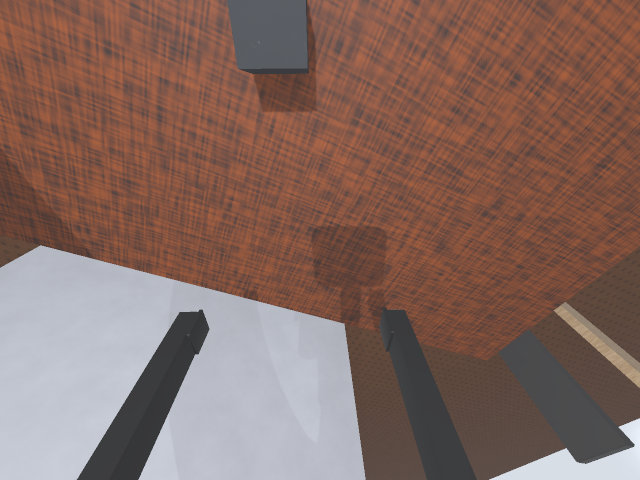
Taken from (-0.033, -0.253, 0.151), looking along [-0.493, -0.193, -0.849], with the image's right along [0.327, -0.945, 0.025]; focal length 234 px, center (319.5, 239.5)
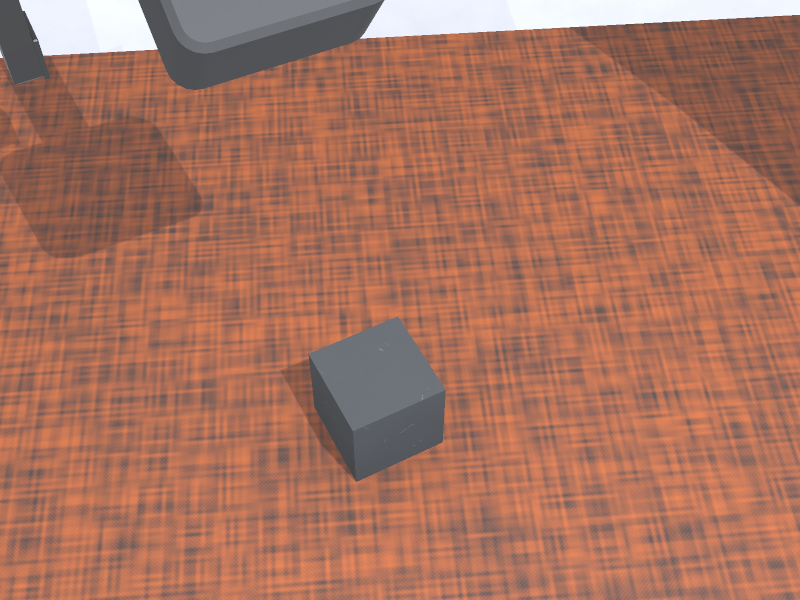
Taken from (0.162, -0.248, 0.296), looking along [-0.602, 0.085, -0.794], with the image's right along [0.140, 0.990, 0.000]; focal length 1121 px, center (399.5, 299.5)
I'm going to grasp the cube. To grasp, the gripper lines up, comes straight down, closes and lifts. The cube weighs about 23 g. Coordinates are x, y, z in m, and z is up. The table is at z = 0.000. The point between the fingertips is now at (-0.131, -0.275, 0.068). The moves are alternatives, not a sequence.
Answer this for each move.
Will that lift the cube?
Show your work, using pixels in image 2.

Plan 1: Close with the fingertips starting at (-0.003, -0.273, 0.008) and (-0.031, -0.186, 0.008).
Open fingertips: (235, 467) and (508, 353)
Their height above the table: 0.008 m
Way in: clear.
The fingers overlap it by 0.021 m from their tips.
Width at the pads: 0.029 m
Once gripped, the pads press on it head-on.
Weight: about 23 g
Center of mass: (377, 399), 0.001 m horizontally from the middle of where it's gripped
The pads can hold that.
Answer: Yes.

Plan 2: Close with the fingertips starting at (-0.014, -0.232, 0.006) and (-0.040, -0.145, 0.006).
Open fingertips: (369, 419) and (629, 318)
Their height above the table: 0.006 m
Way in: a finger hits the cube at (374, 399).
Answer: No.

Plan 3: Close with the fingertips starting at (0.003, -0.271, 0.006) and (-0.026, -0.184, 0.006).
Open fingertips: (244, 485) and (517, 369)
Their height above the table: 0.006 m
Way in: clear.
The fingers overlap it by 0.023 m from their tips.
Width at the pads: 0.029 m
Once gripped, the pads press on it head-on.
Weight: about 23 g
Center of mass: (377, 399), 0.005 m horizontally from the middle of where it's gripped
The pads can hold that.
Answer: Yes.

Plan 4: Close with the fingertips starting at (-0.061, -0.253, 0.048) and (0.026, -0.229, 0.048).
Open fingertips: (277, 219) and (399, 469)
Their height above the table: 0.048 m
Way in: clear.
Between the pads: nothing. They close 0.019 m short of it.
Answer: No.

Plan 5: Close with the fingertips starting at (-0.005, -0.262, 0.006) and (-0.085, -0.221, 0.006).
Open fingertips: (270, 460) and (375, 238)
Their height above the table: 0.006 m
Way in: clear.
The fingers overlap it by 0.023 m from their tips.
They only catch its edge, so the first finger pushes it aside.
Answer: No.

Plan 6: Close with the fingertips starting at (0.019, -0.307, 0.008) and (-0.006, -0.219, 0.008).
Open fingertips: (115, 550) and (416, 436)
Their height above the table: 0.008 m
Way in: a finger hits the cube at (410, 376).
Answer: No.

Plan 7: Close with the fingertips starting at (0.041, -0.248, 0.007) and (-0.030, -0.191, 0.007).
Open fingertips: (334, 599) and (494, 360)
Their height above the table: 0.007 m
Way in: clear.
The fingers overlap it by 0.022 m from their tips.
They meet a corner or a slope.
That's too steep for friction to hold.
Answer: No.
